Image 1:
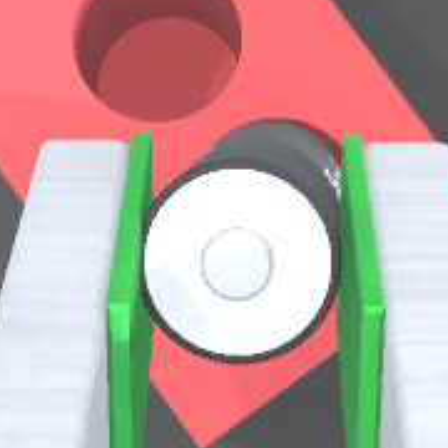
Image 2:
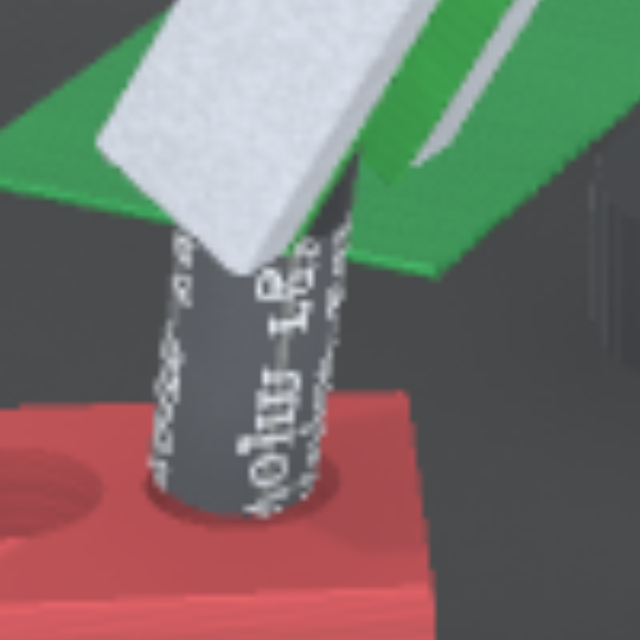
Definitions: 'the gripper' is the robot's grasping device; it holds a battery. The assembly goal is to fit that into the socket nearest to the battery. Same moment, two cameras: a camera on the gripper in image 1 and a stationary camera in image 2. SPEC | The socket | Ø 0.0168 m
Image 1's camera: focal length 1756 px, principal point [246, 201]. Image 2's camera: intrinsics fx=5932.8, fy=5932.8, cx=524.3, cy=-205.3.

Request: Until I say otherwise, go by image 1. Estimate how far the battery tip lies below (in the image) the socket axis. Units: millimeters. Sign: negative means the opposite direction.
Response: -0.5
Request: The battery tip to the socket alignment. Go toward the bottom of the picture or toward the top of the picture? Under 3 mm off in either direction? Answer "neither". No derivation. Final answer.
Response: neither
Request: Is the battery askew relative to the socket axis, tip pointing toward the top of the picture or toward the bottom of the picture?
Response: Up
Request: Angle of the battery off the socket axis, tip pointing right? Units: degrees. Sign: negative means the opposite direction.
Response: 3
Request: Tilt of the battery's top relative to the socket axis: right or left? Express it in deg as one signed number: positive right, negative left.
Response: -3
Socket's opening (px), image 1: [277, 202]
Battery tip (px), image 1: [270, 195]
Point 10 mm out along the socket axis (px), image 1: [279, 191]
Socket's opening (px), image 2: [242, 482]
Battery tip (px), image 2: [232, 468]
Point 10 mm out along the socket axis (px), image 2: [239, 376]
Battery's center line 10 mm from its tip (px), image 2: [244, 373]
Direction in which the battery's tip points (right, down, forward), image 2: [-0.13, 0.86, 0.49]
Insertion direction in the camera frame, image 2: [0.01, 0.93, 0.36]
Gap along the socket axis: 1.5 mm
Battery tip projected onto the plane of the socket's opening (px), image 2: [232, 484]
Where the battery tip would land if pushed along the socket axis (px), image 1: [270, 196]
